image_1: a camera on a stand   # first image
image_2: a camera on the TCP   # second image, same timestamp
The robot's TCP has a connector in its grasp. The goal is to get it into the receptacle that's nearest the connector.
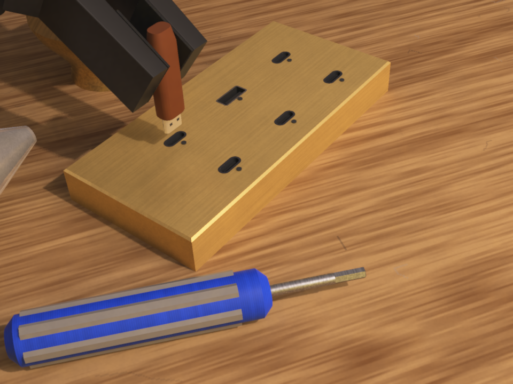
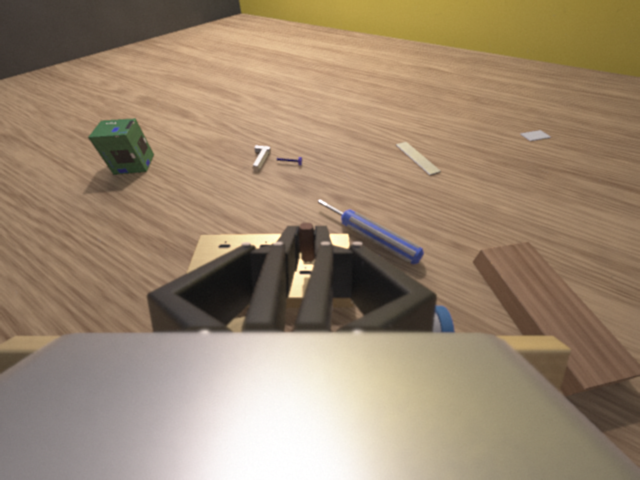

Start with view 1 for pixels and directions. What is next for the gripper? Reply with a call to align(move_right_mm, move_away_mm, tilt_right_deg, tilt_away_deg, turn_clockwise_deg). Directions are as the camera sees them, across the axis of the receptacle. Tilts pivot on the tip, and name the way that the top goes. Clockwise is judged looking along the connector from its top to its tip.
align(0.2, 3.5, 0, 0, 0)
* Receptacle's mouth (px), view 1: [175, 138]
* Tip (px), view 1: [173, 128]
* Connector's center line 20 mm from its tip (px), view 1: [166, 81]
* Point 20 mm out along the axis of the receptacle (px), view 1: [168, 94]
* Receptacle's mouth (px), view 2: [305, 272]
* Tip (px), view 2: [308, 263]
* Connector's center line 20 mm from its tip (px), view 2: [307, 246]
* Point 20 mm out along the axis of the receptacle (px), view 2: [304, 256]
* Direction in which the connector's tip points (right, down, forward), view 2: [0.00, 0.65, 0.76]
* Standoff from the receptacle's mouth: 7.8 mm
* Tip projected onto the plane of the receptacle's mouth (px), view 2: [308, 269]
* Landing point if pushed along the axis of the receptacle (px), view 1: [175, 144]
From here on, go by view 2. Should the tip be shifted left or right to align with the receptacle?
Left
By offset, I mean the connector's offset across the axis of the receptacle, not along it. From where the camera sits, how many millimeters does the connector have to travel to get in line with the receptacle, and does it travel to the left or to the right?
2.7 mm, to the left
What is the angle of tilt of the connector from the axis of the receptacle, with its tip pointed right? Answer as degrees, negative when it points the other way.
0
